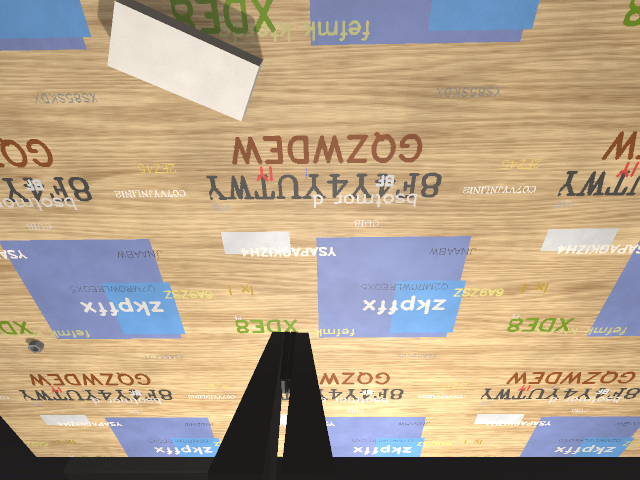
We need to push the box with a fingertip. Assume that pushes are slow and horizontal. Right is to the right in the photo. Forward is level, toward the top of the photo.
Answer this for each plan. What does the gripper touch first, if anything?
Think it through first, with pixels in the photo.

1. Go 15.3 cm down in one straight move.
Path of the gripper's tip: (290, 337) to (306, 165)
Height above the table: 18.8 cm to 3.5 cm
Nothing is in the way.
Answer: Nothing
